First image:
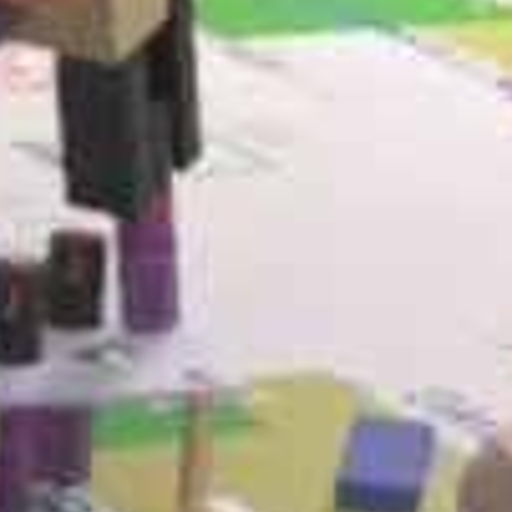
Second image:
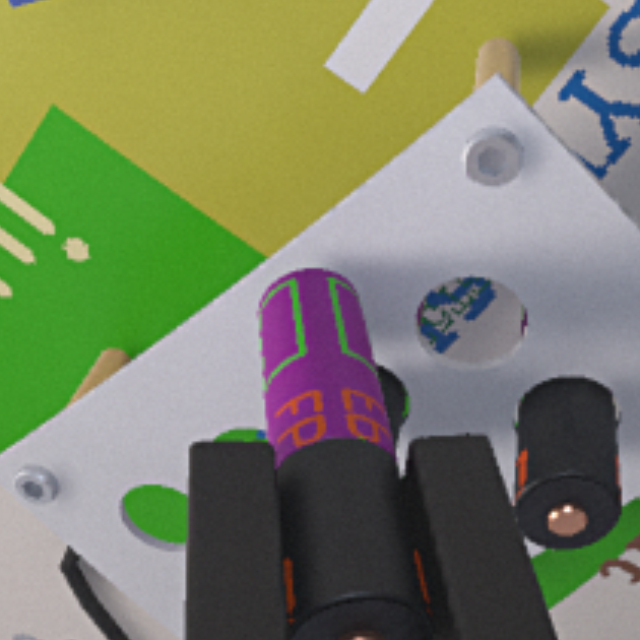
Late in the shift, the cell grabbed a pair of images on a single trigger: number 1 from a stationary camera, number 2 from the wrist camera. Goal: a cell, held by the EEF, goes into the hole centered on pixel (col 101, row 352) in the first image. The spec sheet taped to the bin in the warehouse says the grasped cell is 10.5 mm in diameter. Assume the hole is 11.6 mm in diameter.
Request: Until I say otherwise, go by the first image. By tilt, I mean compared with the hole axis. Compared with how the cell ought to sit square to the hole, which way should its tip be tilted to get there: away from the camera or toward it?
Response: Toward it

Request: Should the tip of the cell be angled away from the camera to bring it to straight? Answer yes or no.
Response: no

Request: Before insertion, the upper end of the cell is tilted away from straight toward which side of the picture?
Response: Left

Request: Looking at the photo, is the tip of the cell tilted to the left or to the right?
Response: To the right.

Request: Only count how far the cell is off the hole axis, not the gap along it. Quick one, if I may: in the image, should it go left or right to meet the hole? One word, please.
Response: left

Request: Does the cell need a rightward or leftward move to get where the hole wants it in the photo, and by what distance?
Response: Leftward, 8 mm

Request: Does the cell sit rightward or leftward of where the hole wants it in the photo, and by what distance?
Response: Rightward, 8 mm

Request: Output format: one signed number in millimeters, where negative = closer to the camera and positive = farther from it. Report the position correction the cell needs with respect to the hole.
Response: -15
